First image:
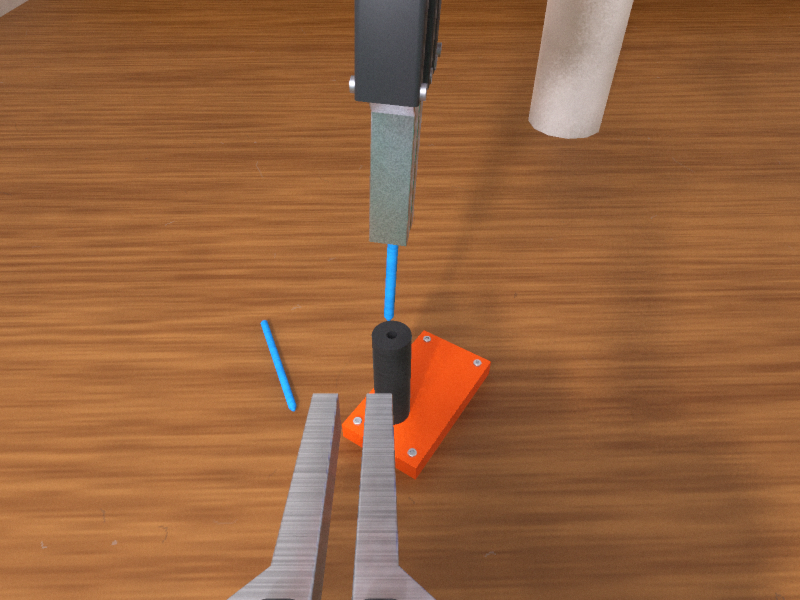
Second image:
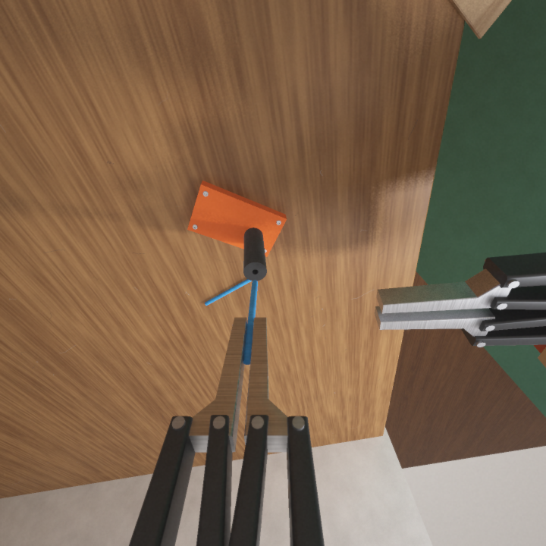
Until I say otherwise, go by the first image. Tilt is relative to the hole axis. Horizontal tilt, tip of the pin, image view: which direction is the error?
Left

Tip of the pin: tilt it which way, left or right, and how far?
3° to the right

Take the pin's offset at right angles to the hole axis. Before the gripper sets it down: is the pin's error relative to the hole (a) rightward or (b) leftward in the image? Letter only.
b

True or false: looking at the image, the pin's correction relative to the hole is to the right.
True

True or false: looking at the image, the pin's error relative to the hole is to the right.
False

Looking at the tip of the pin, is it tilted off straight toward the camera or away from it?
Toward

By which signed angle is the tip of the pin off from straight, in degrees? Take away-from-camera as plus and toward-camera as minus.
-4°

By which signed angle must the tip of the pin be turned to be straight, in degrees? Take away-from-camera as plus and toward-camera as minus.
+4°
